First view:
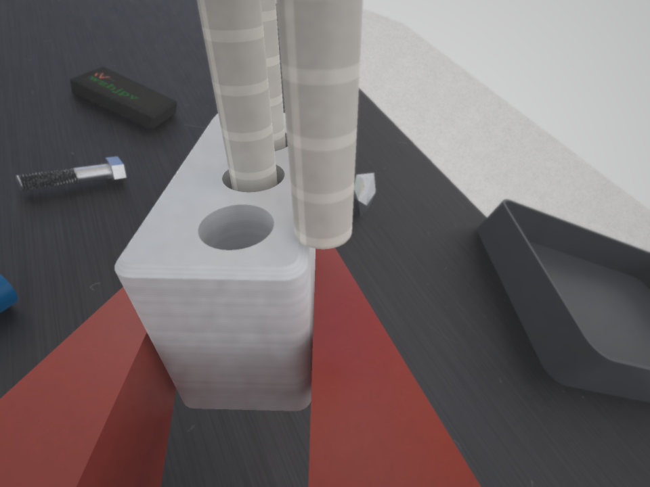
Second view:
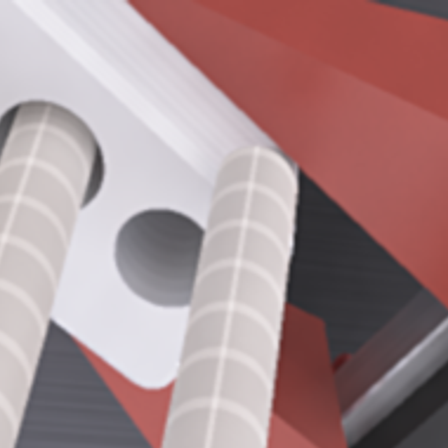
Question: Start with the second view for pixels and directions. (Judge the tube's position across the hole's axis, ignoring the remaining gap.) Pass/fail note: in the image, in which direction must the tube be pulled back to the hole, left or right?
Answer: Left

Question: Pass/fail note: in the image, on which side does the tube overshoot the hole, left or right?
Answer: Right

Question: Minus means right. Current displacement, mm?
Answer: -9.0 mm

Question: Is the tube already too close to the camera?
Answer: Yes

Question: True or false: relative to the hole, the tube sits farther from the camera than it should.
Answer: False

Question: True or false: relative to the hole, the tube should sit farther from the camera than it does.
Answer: True
